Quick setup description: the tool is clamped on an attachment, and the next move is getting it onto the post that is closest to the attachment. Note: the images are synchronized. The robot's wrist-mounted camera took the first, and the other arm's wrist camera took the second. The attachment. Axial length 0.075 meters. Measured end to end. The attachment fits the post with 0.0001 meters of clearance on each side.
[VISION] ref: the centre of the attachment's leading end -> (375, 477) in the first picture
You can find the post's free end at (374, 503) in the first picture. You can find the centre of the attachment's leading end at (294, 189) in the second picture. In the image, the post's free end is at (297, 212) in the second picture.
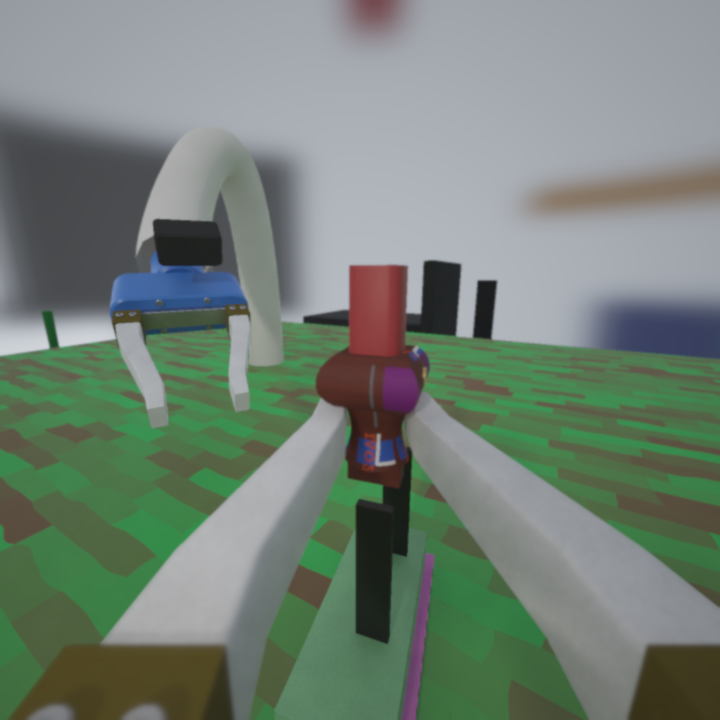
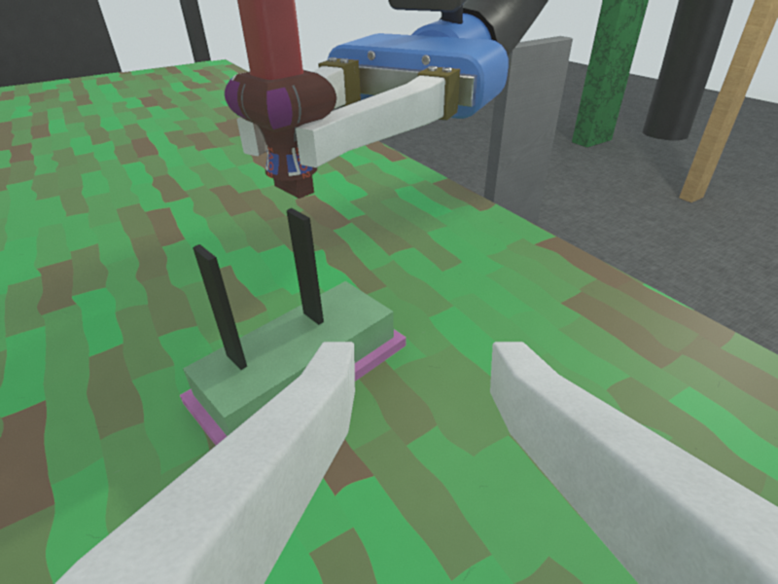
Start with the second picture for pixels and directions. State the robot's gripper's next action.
It's lined up and straight, so slide it straight on.

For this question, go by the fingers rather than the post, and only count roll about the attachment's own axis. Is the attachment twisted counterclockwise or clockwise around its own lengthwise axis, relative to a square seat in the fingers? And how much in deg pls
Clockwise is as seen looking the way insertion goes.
clockwise, 19°

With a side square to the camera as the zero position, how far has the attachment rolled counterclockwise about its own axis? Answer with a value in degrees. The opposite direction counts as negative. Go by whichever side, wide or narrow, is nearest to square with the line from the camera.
31
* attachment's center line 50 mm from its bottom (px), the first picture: (377, 344)
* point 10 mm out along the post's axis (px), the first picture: (375, 480)
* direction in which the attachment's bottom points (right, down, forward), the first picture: [0.00, 0.97, 0.24]
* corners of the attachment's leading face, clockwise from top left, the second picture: (273, 186), (290, 180), (315, 193), (298, 199)
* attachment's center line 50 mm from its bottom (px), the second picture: (276, 67)
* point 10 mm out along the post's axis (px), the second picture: (294, 192)
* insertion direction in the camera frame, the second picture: [0.02, 0.80, 0.60]
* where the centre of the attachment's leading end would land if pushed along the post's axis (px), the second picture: (297, 212)
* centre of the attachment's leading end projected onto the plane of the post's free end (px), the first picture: (374, 503)
